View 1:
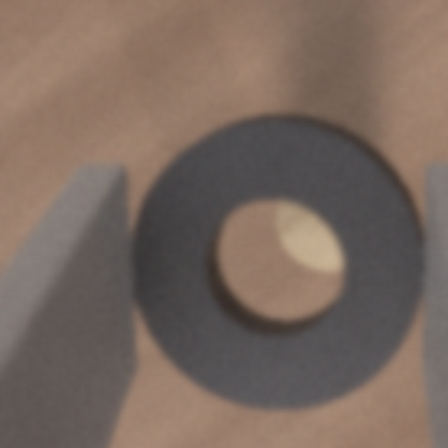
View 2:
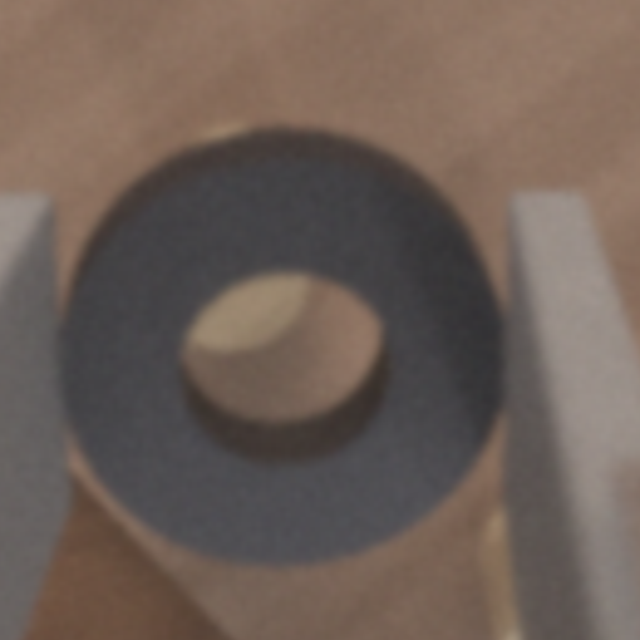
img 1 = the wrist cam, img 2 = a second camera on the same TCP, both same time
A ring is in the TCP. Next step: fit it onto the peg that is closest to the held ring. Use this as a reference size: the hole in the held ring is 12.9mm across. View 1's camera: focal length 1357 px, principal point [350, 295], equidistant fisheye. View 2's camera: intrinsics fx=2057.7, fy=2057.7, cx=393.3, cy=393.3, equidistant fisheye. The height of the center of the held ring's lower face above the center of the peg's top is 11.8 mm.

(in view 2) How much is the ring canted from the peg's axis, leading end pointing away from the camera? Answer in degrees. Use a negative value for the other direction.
-4
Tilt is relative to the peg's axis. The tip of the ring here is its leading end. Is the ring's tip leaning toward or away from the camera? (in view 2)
It's leaning toward the camera.
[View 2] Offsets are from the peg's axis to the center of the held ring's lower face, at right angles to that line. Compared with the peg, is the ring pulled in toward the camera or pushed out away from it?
Pulled in
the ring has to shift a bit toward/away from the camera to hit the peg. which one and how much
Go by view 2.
away, 1 mm
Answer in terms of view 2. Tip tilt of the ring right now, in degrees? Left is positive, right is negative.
+5°
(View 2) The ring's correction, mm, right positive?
-4 mm
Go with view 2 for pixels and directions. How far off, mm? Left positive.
-4 mm
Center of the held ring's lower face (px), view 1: [284, 254]
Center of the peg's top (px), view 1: [329, 220]
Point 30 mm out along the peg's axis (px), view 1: [312, 315]
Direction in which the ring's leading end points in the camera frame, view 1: [0.11, -0.24, 0.96]
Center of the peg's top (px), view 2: [228, 275]
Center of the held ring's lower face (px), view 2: [279, 330]
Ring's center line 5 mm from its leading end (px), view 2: [284, 363]
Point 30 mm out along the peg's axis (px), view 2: [205, 448]
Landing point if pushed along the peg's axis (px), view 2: [283, 271]
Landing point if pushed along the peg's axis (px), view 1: [293, 222]
